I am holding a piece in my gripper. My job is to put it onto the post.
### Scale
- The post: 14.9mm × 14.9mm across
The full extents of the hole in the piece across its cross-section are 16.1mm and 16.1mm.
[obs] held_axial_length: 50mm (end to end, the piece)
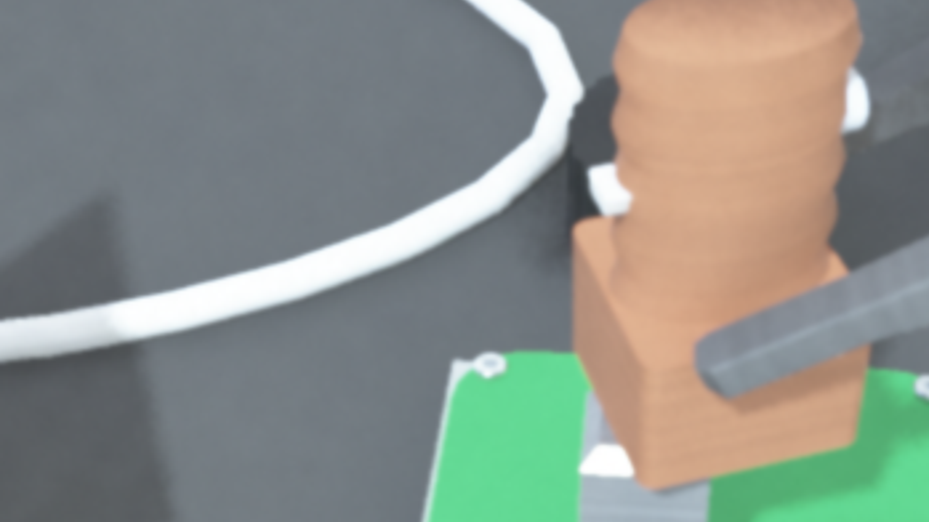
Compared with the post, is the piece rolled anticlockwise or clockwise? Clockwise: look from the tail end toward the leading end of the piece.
anticlockwise

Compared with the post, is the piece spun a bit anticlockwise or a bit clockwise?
anticlockwise

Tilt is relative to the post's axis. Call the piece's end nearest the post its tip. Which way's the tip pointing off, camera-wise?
Away from the camera.

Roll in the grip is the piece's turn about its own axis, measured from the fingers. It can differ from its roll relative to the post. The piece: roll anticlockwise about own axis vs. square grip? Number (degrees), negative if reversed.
19

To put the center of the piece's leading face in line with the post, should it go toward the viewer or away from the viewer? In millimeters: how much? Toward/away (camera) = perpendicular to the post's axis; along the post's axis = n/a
toward, 3 mm

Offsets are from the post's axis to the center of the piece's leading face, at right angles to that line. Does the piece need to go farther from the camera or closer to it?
Closer to the camera, by 3 mm.

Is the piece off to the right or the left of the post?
It's off to the right.

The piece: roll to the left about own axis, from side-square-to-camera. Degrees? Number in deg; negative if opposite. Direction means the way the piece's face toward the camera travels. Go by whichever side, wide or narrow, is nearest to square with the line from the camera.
-24

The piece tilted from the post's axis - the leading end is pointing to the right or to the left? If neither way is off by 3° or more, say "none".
none
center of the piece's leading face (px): [709, 391]
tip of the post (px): [647, 420]
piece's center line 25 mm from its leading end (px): [723, 224]
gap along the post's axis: 2 mm
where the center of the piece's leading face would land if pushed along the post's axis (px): [708, 406]
